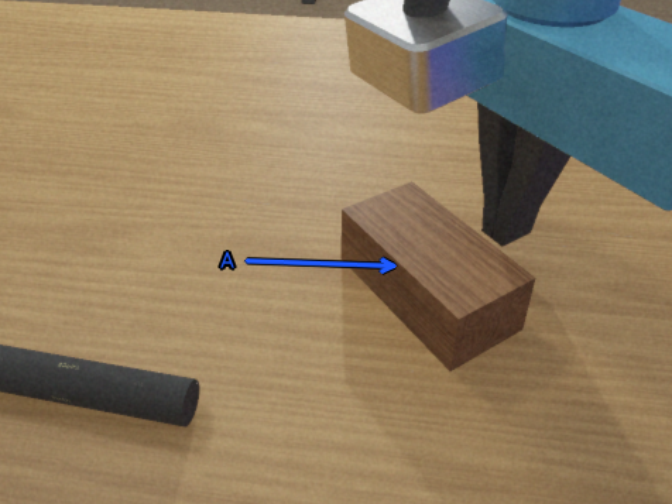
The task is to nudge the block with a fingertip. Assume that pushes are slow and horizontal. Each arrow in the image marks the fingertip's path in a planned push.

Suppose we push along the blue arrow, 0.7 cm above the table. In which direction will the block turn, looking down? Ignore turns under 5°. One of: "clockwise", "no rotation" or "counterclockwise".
clockwise
